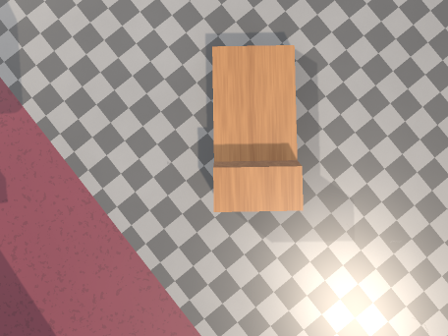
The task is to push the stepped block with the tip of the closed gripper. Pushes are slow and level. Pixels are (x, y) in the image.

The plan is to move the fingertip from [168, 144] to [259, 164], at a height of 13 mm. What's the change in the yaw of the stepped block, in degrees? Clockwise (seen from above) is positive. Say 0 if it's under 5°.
-33
